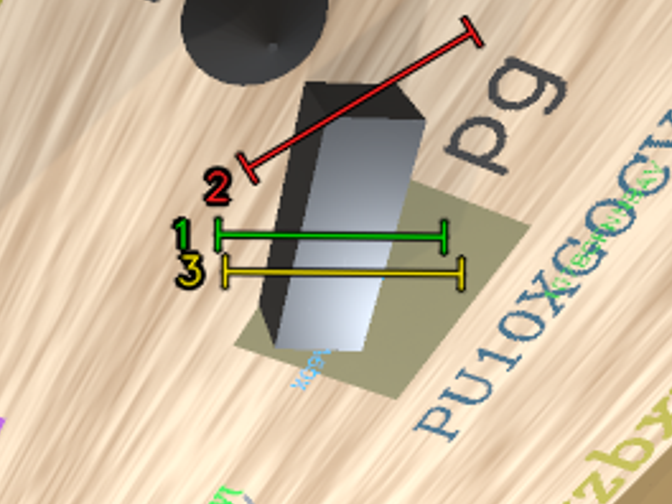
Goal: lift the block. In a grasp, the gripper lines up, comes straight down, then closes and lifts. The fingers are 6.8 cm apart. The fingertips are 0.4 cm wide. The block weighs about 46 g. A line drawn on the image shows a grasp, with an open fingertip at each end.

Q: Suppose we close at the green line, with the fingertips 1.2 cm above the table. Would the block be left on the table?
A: No.
